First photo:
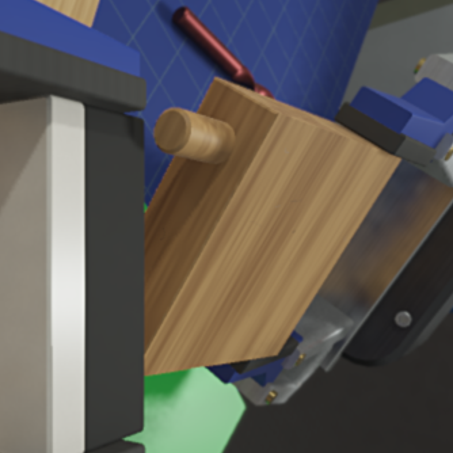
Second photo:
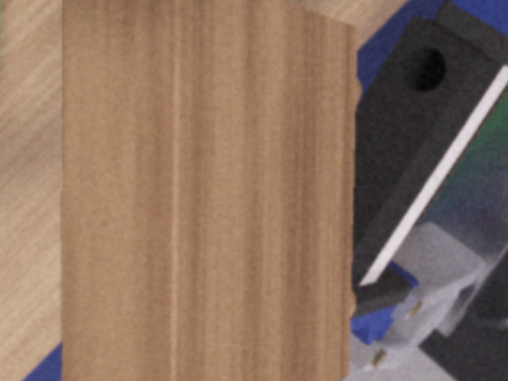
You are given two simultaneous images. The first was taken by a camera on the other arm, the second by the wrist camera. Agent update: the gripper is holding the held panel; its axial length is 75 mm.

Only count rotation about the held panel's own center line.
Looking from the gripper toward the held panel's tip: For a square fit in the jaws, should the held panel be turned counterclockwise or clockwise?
Counterclockwise

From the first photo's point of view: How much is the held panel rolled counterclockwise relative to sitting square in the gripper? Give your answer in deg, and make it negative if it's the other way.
2

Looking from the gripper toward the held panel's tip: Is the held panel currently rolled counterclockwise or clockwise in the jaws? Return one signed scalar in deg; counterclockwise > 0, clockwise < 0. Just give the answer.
-2

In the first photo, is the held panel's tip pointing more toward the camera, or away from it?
Toward

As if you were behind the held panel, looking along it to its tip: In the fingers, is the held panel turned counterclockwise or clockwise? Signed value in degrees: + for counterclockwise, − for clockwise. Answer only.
-2
